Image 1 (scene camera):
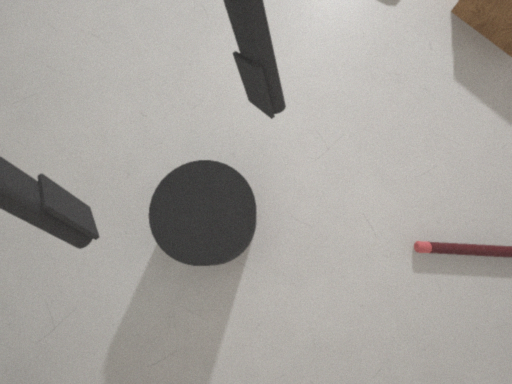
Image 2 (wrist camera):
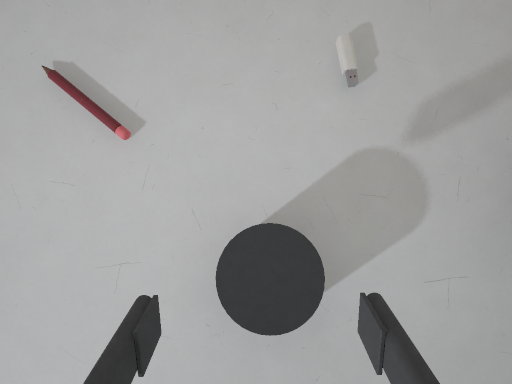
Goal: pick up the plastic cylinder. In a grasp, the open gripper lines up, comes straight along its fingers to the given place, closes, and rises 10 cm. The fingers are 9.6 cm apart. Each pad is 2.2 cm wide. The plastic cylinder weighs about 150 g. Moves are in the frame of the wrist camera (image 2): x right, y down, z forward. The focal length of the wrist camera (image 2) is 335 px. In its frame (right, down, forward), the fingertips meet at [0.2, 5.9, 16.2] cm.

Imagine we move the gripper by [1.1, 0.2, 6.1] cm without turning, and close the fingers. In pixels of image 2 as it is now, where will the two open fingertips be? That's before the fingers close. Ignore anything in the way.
[203, 283] and [347, 282]

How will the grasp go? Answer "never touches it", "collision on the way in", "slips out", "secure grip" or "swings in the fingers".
secure grip

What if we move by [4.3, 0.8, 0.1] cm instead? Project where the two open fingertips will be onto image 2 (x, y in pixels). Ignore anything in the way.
[249, 330] and [446, 328]

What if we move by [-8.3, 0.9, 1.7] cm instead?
[14, 319] and [193, 317]

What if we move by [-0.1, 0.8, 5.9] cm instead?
[183, 294] and [329, 292]

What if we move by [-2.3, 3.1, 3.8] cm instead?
[140, 342] and [301, 341]

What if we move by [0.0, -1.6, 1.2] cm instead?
[167, 275] and [351, 273]

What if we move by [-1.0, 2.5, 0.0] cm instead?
[139, 366] and [337, 364]

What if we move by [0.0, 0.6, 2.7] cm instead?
[173, 307] and [343, 305]
